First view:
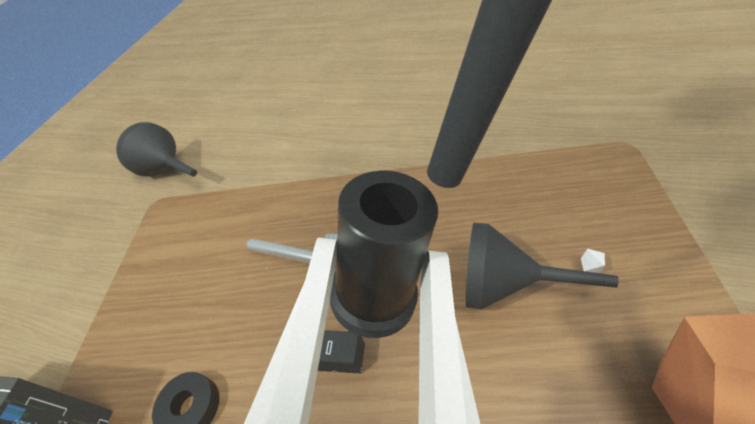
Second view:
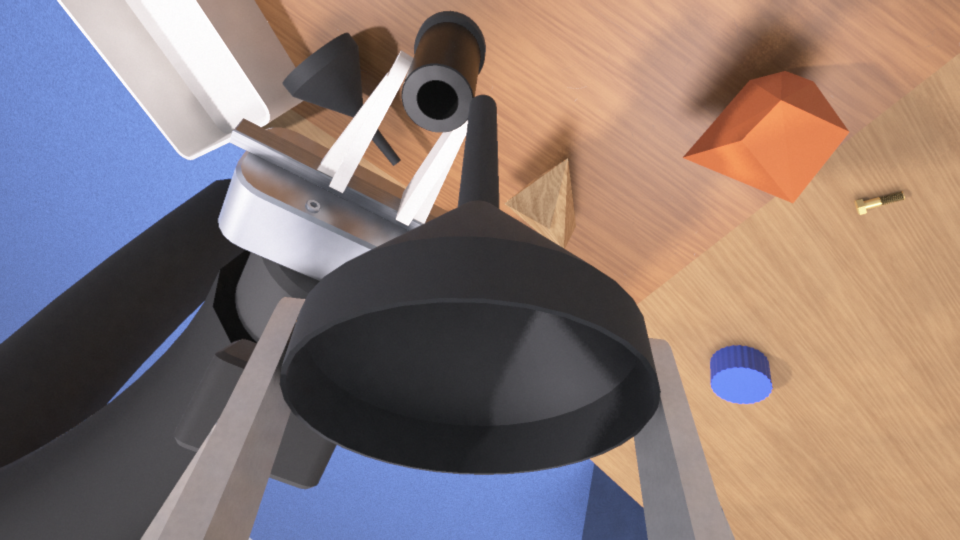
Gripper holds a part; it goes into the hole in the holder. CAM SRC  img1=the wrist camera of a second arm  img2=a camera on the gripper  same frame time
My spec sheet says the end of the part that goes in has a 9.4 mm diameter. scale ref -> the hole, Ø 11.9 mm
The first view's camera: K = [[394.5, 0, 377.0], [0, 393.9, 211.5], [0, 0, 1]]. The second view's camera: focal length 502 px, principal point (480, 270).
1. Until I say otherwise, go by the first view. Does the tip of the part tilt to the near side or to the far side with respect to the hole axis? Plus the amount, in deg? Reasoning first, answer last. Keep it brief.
If it were straight, the part would be seen about 50° from end-on
It's seen about 48° from end-on
Its back end leans 50 - 48 = 2° to the near side, so its tip points to the far side
Answer: Far side, 2 degrees

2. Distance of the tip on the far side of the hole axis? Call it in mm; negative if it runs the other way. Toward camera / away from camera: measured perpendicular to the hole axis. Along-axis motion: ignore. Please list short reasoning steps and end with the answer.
The first view: tip at (444, 174), hole at (388, 203)
The second view: tip at (483, 107), hole at (437, 100)
Let g be the gap along the axis, d the offset away from the first view's camera, and s the offset to the right in the first view
s ≈ 9.7 mm
In the first view it looks 7.8 mm out along the axis: 0.69 g + 0.72 d - 0.06 s = 7.8
In the second view it looks -1.9 mm out along the axis: 0.46 g - 0.81 d + 0.37 s = -1.9
Solving: g = 3.2 mm, d = 8.6 mm
Answer: 8.6

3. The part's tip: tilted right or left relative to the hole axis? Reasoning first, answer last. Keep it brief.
Tip at (444, 174)
30 mm back along its center line: (501, 36)
If it were straight, that would be at (487, 30)
The difference has a component of 14.2 px right
At about 6.67 px/mm, that's 14.2 / 6.67 = 2.1 mm
Its back end leans asin(2.1 / 30) = 4° that way, so its tip points left
Answer: Left
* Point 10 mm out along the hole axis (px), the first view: (395, 165)
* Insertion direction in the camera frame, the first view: [-0.09, 0.67, 0.74]
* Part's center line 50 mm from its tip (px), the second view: (477, 235)
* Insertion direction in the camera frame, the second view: [0.06, -0.70, 0.71]
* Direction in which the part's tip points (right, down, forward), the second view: [0.03, -0.75, 0.66]
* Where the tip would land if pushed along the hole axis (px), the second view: (483, 101)
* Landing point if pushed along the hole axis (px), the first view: (441, 185)
